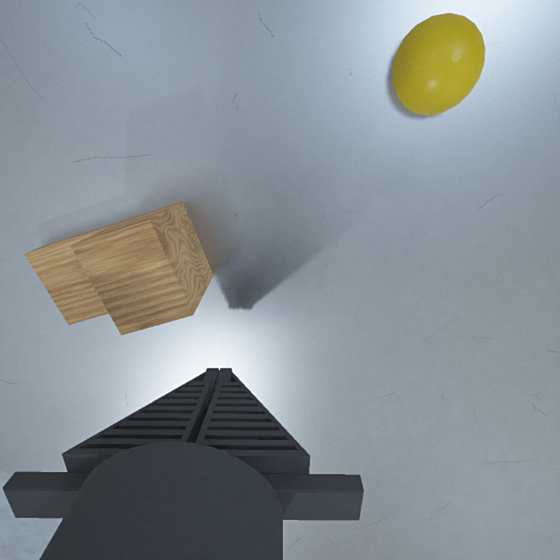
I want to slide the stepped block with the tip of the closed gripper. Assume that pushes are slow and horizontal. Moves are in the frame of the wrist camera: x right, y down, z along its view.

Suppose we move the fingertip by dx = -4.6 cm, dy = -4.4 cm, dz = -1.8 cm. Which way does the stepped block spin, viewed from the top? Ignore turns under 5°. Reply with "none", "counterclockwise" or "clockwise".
clockwise
